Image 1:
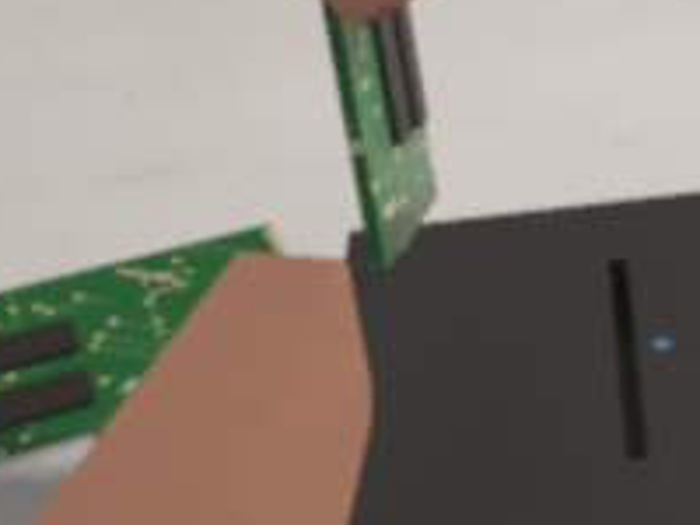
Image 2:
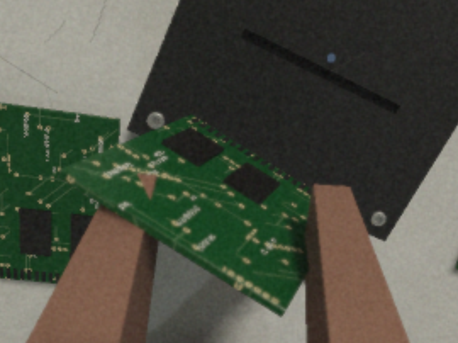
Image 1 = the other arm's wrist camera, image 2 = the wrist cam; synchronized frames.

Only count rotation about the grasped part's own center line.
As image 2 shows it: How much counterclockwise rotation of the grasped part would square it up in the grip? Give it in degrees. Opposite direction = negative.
+25
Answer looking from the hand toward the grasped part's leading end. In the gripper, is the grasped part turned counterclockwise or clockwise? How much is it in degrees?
Clockwise, 25°
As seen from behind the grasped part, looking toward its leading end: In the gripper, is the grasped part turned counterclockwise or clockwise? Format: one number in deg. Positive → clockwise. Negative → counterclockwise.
+25
